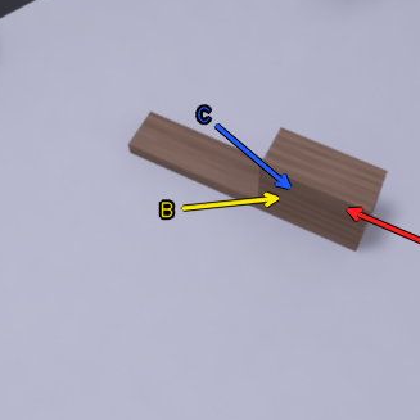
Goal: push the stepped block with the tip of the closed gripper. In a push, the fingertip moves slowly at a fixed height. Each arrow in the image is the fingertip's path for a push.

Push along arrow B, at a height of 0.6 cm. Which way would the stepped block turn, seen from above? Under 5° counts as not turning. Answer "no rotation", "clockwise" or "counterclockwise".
clockwise
